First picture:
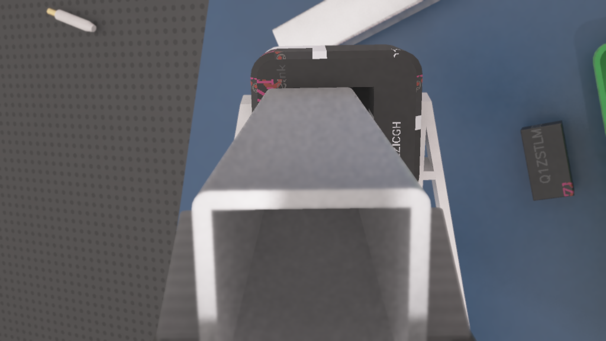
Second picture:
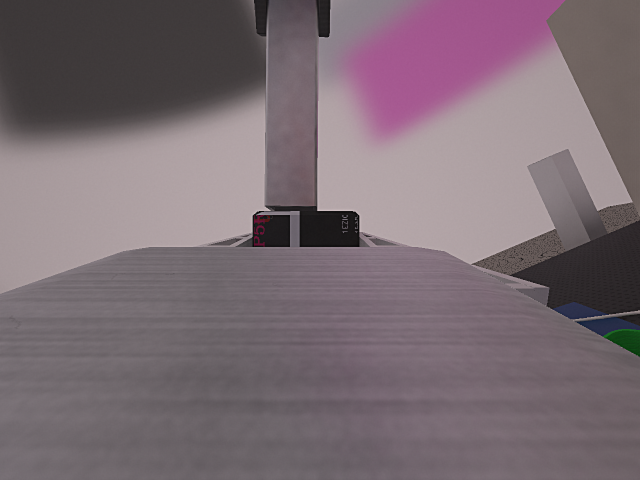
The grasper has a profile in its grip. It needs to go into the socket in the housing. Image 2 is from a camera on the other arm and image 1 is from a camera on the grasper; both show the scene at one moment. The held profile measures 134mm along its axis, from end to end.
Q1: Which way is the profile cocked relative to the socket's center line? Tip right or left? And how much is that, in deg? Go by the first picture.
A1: 0°

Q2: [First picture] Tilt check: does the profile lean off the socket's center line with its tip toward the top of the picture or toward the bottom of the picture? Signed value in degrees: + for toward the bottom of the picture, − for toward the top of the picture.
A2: +1
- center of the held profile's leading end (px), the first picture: (310, 131)
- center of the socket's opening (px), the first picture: (328, 132)
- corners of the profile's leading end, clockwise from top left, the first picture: (265, 88), (354, 87), (353, 173), (267, 174)
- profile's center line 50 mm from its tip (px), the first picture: (310, 163)
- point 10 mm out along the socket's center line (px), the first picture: (329, 138)
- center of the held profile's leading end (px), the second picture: (292, 209)
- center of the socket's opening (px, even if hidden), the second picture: (302, 214)
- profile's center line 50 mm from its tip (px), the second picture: (293, 128)
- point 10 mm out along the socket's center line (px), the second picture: (302, 198)
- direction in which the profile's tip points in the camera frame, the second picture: [-0.01, 1.00, -0.02]
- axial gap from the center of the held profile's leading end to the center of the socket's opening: 3.4 mm
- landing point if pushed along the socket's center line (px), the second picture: (292, 214)
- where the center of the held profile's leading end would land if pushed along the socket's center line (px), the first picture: (310, 130)
